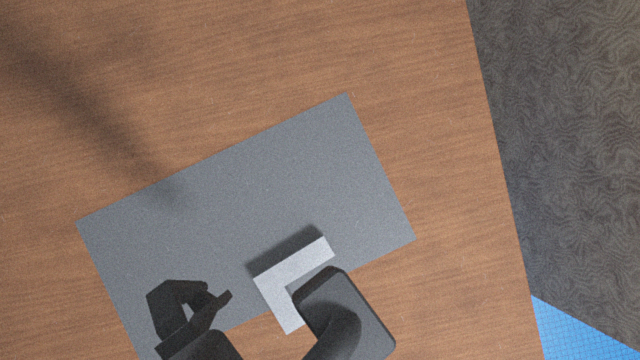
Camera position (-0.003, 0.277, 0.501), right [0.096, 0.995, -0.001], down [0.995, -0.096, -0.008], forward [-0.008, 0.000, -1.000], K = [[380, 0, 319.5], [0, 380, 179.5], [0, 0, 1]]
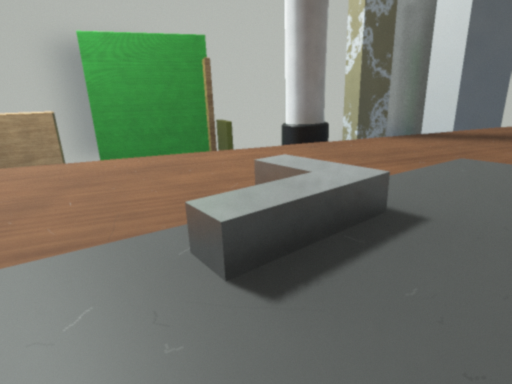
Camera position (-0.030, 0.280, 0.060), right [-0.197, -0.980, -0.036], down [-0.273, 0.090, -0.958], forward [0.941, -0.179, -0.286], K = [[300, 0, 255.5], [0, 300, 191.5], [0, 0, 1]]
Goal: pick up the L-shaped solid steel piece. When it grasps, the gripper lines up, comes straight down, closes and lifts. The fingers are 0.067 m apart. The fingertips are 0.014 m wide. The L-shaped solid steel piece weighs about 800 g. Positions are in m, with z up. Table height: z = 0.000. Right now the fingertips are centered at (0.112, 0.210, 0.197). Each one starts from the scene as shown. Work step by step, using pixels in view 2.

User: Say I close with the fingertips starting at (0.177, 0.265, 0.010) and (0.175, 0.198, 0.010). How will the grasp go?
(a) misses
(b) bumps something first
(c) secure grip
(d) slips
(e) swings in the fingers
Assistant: Open fingertips: (221, 178) and (311, 171)
Their height above the table: 0.010 m
Way in: clear.
The fingers overlap it by 0.013 m from their tips.
They meet a corner or a slope.
That's too steep for friction to hold.
Answer: d

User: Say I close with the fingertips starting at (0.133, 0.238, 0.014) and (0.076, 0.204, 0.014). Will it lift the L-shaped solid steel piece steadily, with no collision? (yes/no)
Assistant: Open fingertips: (273, 184) and (387, 212)
Their height above the table: 0.014 m
Way in: clear.
The fingers overlap it by 0.009 m from their tips.
Width at the pads: 0.029 m
Once gripped, the pads press on it about 5° from head-on.
Weight: about 800 g
Center of mass: (299, 195), 0.013 m horizontally from the middle of where it's gripped
The pads can hold that.
Answer: yes

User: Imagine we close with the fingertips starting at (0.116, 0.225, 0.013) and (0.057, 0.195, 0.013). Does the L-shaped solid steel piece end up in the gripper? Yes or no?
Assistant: Open fingertips: (305, 193) and (441, 231)
Their height above the table: 0.013 m
Way in: a finger hits the L-shaped solid steel piece at (295, 178).
Answer: No

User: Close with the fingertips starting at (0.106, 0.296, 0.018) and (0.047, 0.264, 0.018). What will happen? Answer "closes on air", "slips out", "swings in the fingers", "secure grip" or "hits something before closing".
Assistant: Open fingertips: (167, 203) and (261, 256)
Their height above the table: 0.018 m
Way in: clear.
The fingers overlap it by 0.005 m from their tips.
Width at the pads: 0.028 m
Once gripped, the pads press on it head-on.
Weight: about 800 g
Center of mass: (299, 195), 0.064 m horizontally from the middle of where it's gripped
That's more twist than the pads can resist.
Answer: swings in the fingers

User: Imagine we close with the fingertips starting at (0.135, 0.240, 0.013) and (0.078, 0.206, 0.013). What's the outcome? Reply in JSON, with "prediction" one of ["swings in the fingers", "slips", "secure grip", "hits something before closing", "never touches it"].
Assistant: Open fingertips: (268, 185) and (379, 212)
Their height above the table: 0.013 m
Way in: clear.
The fingers overlap it by 0.009 m from their tips.
Width at the pads: 0.029 m
Once gripped, the pads press on it about 5° from head-on.
Weight: about 800 g
Center of mass: (299, 195), 0.013 m horizontally from the middle of where it's gripped
The pads can hold that.
Answer: {"prediction": "secure grip"}
